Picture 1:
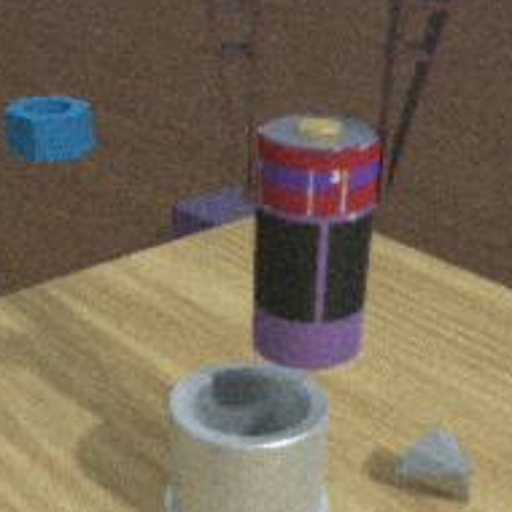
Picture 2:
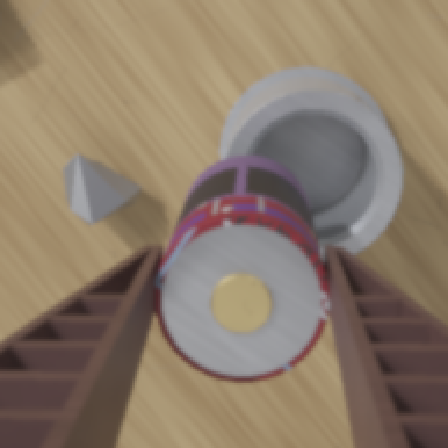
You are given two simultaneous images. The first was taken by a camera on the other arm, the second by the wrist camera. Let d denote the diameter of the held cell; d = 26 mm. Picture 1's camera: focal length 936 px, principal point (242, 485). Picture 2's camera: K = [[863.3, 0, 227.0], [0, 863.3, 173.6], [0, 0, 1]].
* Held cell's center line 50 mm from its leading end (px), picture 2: (241, 301)
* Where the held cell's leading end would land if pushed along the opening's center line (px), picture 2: (247, 203)
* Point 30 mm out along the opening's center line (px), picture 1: (250, 286)
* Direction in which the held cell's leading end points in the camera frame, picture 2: [0.04, -0.20, 0.98]
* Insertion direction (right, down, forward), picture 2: [0.04, -0.20, 0.98]
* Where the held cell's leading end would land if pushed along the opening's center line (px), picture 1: (303, 387)
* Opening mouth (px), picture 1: (248, 400)
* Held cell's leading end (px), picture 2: (246, 217)
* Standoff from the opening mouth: 12.4 mm

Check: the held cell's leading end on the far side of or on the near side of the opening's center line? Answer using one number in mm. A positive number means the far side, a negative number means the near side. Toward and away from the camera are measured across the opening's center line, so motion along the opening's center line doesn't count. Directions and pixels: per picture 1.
6.8

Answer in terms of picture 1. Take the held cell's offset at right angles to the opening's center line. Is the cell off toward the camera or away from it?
away
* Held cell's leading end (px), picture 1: (306, 343)
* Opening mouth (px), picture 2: (312, 179)
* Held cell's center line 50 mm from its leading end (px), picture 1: (319, 130)

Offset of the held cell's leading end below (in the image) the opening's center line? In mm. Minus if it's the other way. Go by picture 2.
5.4
